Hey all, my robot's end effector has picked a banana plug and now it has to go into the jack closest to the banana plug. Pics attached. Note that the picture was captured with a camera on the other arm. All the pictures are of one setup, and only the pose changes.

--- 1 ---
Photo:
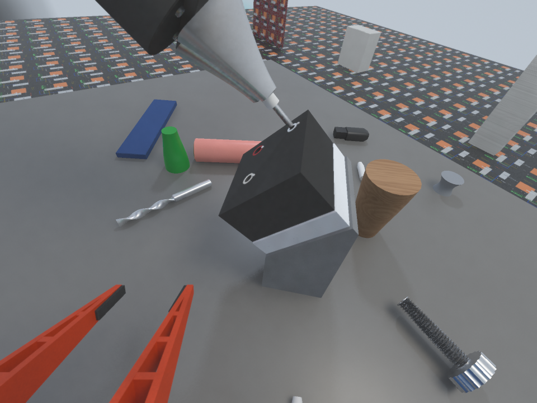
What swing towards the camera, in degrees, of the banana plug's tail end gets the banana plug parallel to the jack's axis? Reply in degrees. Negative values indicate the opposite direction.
0
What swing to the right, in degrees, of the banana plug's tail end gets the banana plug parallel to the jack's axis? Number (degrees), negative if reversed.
0
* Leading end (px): [291, 126]
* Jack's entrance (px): [292, 127]

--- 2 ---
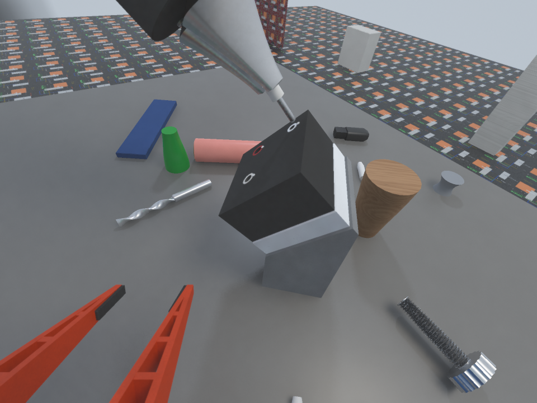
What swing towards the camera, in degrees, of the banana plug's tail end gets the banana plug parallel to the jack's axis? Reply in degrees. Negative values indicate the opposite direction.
-3
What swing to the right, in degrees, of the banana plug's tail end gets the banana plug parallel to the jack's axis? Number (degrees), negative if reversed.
-5
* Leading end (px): [293, 120]
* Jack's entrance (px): [292, 127]

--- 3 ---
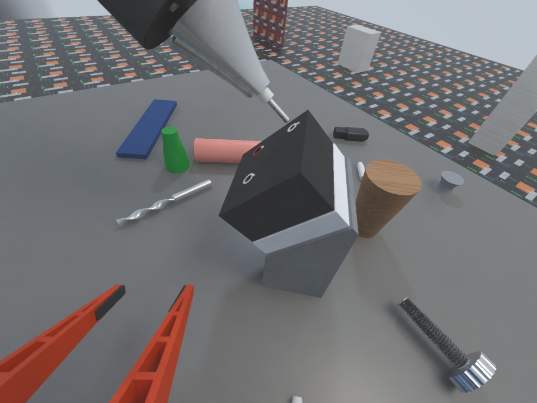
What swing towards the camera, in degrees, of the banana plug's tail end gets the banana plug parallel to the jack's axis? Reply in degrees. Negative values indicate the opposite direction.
6
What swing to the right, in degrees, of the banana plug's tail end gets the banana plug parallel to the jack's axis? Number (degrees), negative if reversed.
2
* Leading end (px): [287, 121]
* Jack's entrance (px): [292, 127]

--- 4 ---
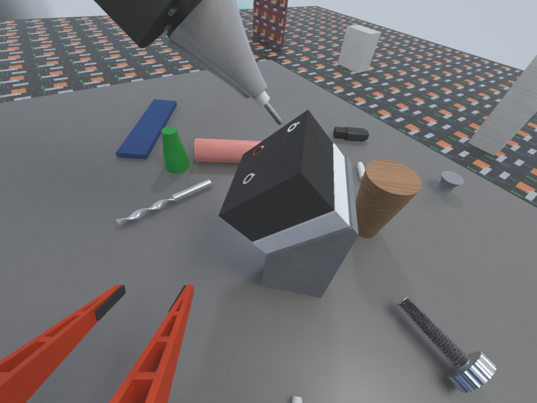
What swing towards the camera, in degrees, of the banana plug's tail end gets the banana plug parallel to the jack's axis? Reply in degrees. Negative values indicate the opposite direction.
-5
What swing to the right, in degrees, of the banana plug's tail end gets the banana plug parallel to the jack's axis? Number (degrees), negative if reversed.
-2
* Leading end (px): [280, 123]
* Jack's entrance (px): [292, 127]

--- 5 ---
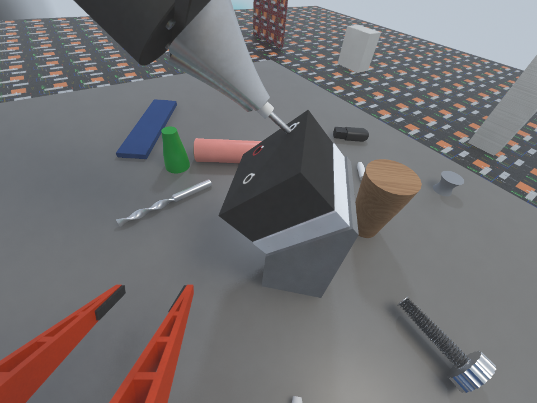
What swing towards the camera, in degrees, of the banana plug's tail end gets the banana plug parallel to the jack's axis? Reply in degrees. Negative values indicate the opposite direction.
2
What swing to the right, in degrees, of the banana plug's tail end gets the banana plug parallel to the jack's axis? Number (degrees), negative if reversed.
7
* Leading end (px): [289, 132]
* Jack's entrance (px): [292, 127]

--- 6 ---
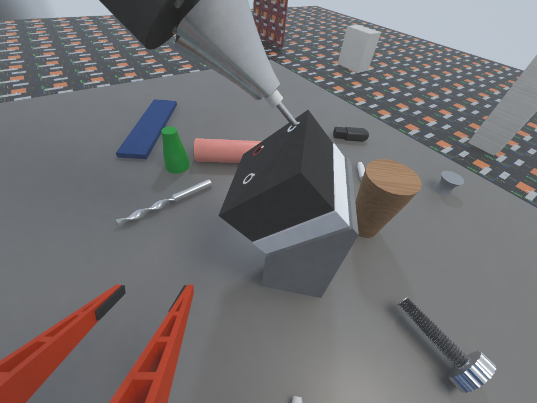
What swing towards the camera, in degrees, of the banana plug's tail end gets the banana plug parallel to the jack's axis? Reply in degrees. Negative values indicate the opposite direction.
0
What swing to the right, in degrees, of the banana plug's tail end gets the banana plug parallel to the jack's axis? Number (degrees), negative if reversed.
0
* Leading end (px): [295, 125]
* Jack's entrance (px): [292, 127]

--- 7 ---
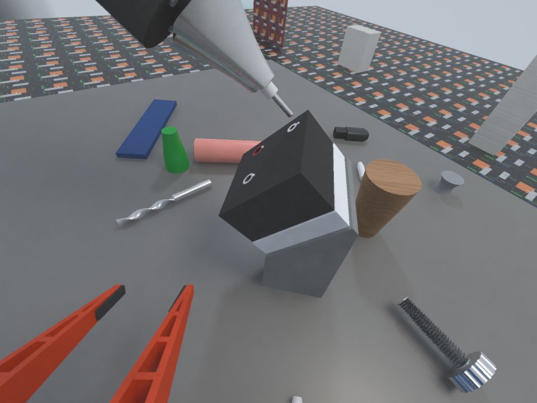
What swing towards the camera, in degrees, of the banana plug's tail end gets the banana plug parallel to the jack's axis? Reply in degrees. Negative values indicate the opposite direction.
0
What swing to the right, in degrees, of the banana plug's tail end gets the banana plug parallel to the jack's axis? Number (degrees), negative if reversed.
2
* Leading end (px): [291, 115]
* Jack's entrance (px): [292, 127]

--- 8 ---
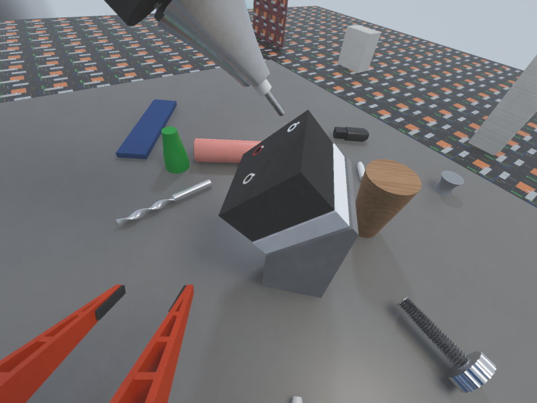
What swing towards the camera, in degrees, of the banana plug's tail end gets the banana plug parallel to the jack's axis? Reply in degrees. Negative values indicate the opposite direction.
-8
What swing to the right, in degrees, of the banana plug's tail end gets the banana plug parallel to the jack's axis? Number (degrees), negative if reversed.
-3
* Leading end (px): [282, 114]
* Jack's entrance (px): [292, 127]
